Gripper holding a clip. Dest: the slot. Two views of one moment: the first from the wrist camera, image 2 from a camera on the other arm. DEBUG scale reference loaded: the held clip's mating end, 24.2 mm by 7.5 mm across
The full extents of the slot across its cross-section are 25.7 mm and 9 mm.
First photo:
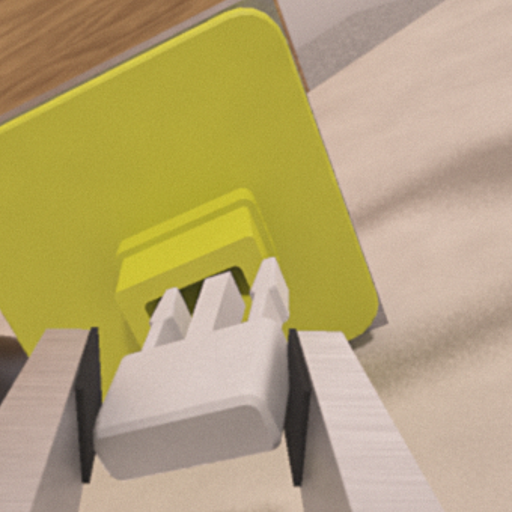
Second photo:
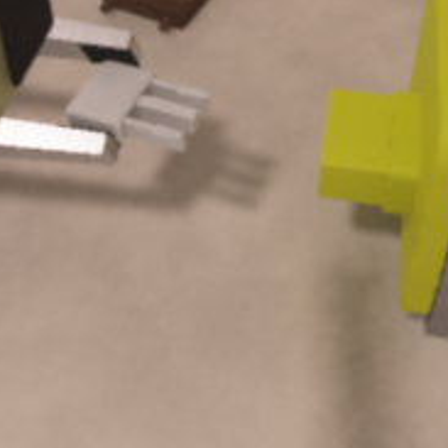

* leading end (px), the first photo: [225, 291]
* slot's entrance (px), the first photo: [197, 300]
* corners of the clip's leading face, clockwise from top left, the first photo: [165, 290], [274, 256], [289, 291], [181, 323]
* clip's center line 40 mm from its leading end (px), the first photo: [184, 429]
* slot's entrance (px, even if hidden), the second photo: [324, 140]
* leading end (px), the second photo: [196, 122]
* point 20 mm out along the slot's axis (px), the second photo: [269, 133]
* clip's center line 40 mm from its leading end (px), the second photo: [96, 94]
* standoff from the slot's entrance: 43.4 mm
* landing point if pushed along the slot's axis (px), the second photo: [323, 138]
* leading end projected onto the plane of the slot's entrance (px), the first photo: [220, 218]
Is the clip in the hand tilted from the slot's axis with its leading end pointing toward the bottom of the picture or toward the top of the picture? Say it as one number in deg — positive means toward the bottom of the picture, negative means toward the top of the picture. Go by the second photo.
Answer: +8
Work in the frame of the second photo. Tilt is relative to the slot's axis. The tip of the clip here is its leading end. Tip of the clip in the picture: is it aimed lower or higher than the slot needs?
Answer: lower
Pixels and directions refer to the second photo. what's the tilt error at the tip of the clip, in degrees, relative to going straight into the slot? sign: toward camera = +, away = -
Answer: +10°
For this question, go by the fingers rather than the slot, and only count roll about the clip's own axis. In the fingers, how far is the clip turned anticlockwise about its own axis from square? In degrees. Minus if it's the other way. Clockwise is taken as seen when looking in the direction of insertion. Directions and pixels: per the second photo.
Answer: +25
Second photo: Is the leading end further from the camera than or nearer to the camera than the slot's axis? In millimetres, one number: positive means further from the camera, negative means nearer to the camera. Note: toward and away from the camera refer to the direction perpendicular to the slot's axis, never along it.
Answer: -21.0
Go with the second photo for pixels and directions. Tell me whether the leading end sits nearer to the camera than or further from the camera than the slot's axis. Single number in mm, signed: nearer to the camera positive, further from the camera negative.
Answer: +21.0
